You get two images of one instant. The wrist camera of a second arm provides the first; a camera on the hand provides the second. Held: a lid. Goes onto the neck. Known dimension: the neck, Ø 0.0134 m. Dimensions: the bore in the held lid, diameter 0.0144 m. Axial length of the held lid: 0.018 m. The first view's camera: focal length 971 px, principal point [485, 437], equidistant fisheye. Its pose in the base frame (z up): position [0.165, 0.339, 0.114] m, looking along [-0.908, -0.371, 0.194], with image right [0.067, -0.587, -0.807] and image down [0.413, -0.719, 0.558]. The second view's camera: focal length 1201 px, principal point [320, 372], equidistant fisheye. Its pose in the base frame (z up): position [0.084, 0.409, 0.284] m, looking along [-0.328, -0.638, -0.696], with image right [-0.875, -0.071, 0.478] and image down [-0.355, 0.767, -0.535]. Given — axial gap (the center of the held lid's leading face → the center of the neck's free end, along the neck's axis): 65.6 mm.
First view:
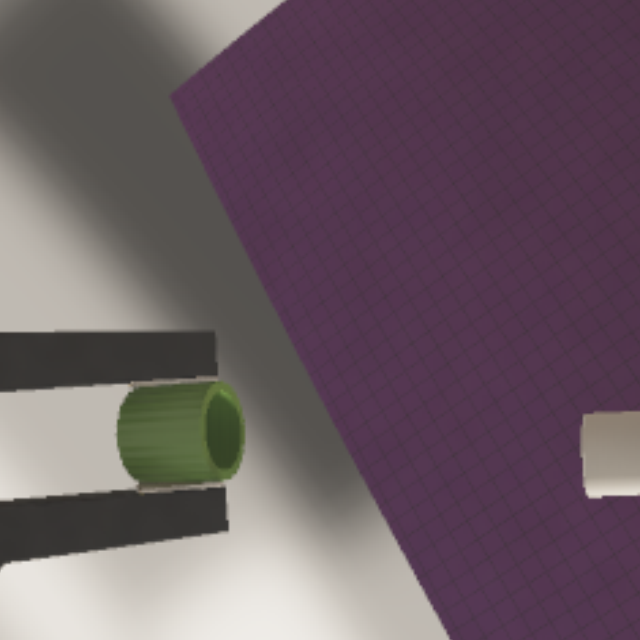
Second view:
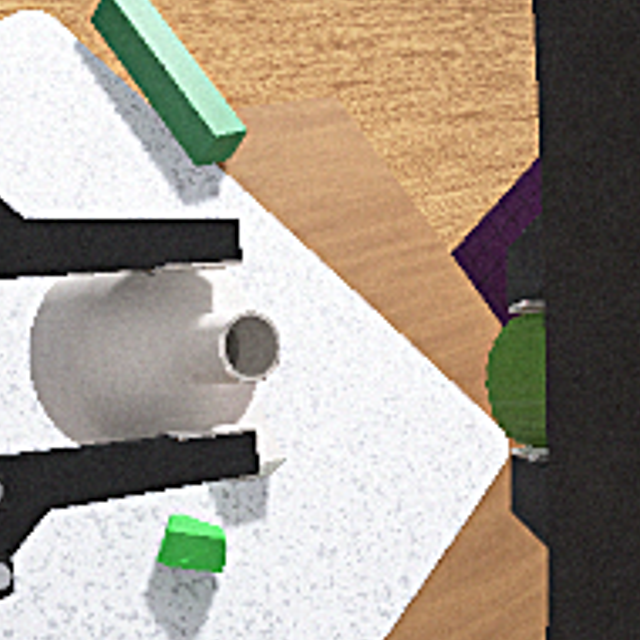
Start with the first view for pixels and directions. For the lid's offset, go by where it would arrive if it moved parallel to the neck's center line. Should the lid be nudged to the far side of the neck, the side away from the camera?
No
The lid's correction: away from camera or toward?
Toward the camera.
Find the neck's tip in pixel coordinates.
[586, 455]
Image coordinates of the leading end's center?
[223, 430]
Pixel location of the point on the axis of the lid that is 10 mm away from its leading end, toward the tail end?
[176, 433]
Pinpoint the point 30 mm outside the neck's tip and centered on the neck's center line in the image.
[406, 462]
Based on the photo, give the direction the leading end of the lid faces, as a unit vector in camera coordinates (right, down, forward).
[0.98, -0.04, -0.20]
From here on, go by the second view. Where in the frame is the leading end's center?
[534, 379]
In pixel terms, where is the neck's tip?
[251, 346]
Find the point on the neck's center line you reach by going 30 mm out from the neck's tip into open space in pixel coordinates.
[353, 339]
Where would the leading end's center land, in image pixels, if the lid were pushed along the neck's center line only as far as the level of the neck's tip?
[270, 383]
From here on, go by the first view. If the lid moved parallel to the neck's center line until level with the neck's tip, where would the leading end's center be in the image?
[586, 412]
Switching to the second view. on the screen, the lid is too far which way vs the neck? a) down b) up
a
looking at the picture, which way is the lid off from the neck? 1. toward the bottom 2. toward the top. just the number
1
